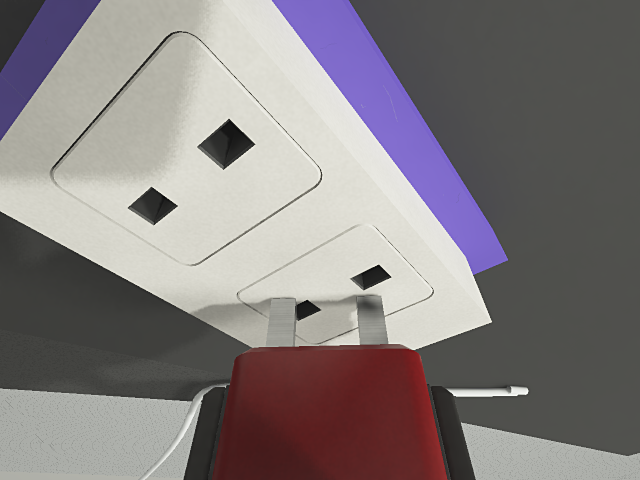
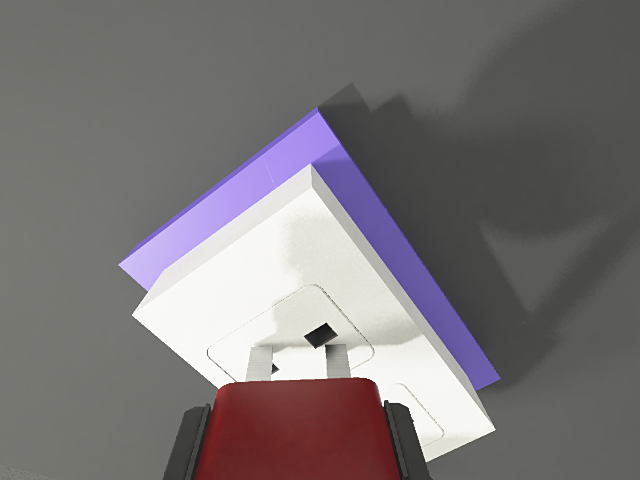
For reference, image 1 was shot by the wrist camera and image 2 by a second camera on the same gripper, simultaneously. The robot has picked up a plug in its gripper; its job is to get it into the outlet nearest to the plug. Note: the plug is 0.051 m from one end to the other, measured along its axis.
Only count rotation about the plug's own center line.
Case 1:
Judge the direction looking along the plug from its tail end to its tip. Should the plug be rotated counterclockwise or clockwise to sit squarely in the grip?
clockwise
